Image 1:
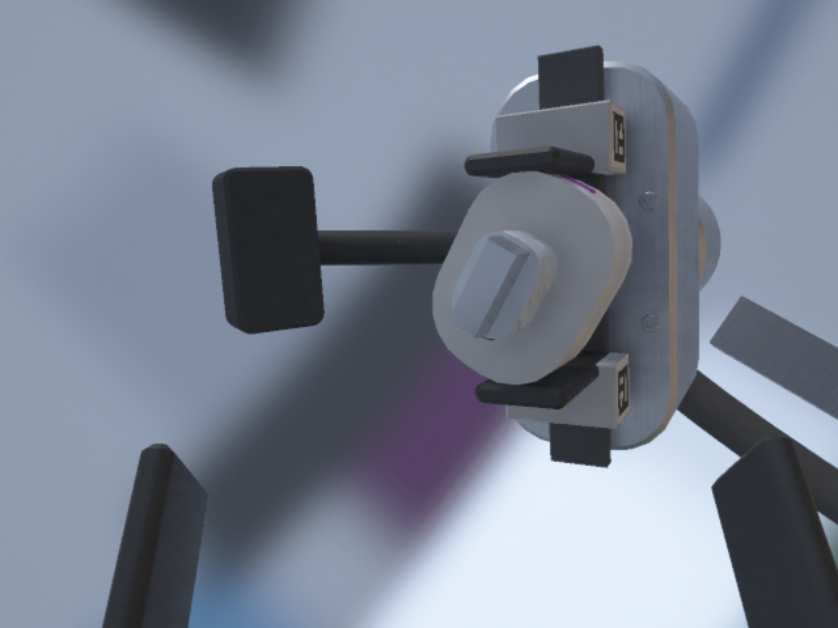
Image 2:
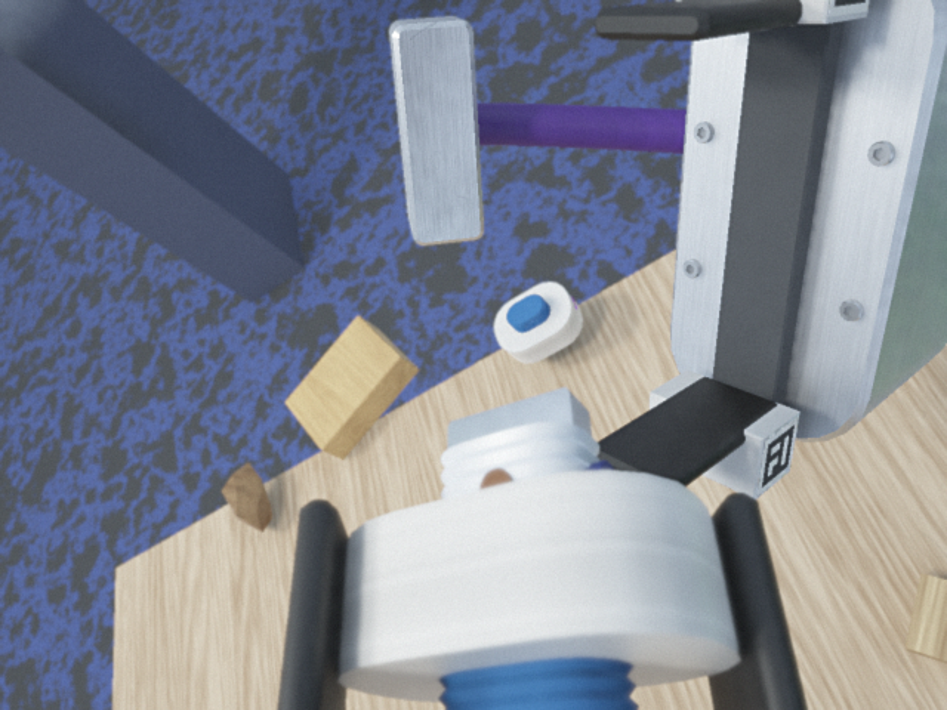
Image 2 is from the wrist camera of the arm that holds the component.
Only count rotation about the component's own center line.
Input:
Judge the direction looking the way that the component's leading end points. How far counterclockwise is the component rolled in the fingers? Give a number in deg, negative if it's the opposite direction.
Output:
31

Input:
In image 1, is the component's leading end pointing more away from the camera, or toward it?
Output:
Toward
